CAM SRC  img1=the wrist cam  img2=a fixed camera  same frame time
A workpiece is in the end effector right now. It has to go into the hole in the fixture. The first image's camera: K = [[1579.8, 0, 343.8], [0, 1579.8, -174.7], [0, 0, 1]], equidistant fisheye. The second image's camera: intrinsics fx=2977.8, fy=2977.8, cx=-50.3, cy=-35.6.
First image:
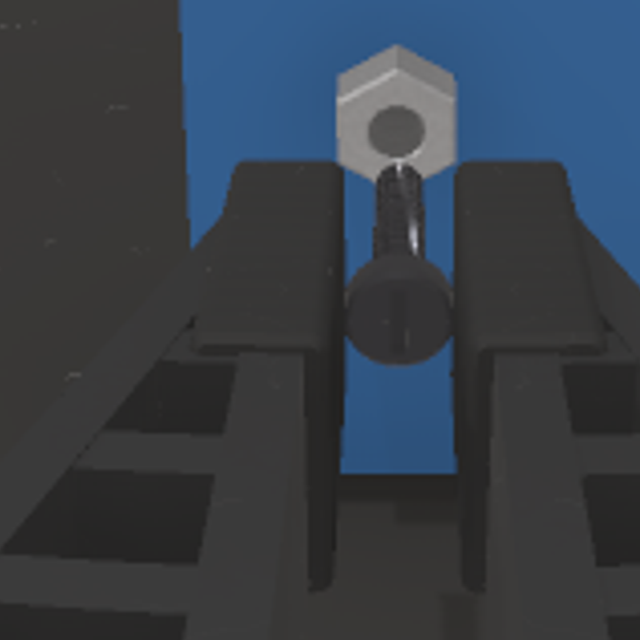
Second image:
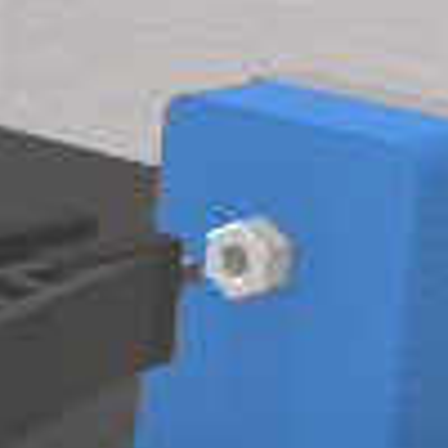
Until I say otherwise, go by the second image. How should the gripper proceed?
It's lined up and straight, so slide it straight in.
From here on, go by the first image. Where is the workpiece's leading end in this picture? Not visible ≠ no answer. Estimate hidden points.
(399, 184)
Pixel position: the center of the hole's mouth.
(396, 133)
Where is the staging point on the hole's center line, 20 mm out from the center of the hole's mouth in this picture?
(396, 231)
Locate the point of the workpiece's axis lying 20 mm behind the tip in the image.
(399, 300)
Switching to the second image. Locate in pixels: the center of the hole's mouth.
(233, 261)
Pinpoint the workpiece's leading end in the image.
(190, 271)
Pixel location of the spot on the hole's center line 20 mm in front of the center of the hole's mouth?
(153, 281)
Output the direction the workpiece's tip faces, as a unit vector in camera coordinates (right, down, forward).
[0.65, -0.07, 0.76]
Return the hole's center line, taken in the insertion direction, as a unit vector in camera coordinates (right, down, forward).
[0.65, -0.06, 0.76]
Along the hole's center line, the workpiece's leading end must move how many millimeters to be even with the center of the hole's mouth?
11.4 mm
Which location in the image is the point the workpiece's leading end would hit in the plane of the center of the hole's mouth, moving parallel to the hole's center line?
(235, 260)
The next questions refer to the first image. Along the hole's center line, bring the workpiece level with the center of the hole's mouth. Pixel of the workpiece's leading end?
(399, 132)
